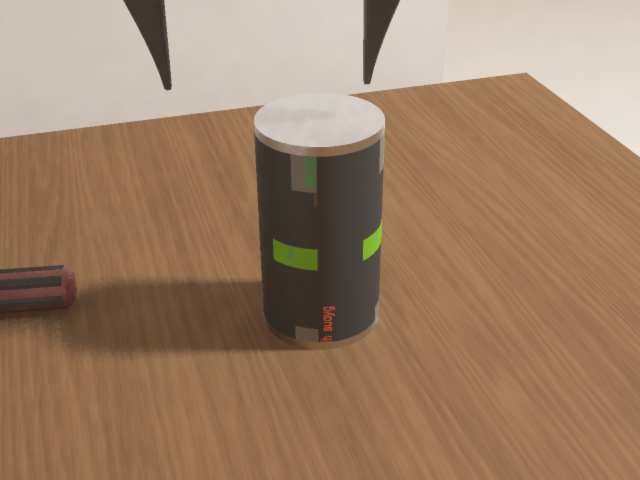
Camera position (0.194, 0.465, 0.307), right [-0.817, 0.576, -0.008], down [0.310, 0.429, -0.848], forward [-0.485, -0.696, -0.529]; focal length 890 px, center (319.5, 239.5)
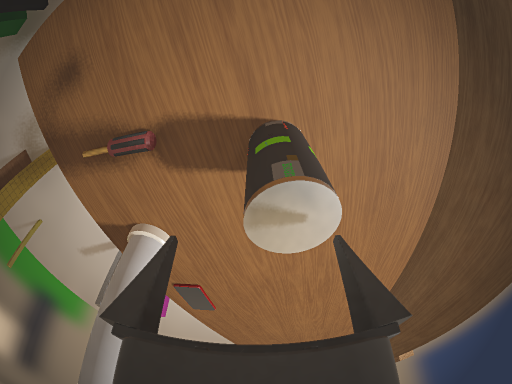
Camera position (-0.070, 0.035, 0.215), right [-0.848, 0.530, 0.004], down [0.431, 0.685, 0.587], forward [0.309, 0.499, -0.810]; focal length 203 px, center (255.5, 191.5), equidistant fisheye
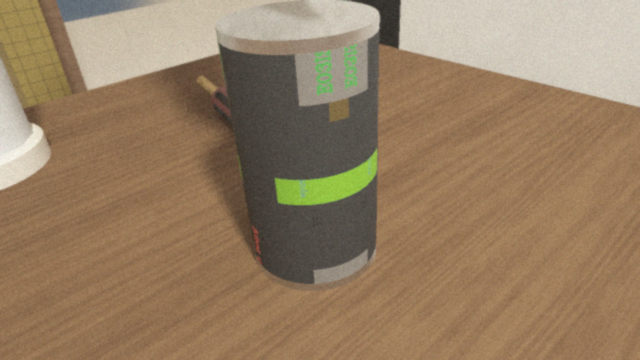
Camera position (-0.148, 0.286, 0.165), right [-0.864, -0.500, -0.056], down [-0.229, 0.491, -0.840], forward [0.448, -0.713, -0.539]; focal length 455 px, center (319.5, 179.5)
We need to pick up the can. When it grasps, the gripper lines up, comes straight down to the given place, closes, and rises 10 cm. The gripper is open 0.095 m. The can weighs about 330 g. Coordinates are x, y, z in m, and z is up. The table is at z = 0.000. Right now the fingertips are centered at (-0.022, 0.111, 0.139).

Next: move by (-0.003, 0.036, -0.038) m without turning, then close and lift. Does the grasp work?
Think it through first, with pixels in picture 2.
Open fingertips: (224, 227) and (337, 225)
Their height above the table: 0.101 m
Way in: clear.
The fingers overlap it by 0.021 m from their tips.
They meet a corner or a slope.
That's too steep for friction to hold.
Answer: No.

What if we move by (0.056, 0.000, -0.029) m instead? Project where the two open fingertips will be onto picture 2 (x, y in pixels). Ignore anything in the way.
(145, 232) and (255, 237)

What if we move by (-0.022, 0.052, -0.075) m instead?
(254, 203) and (347, 202)
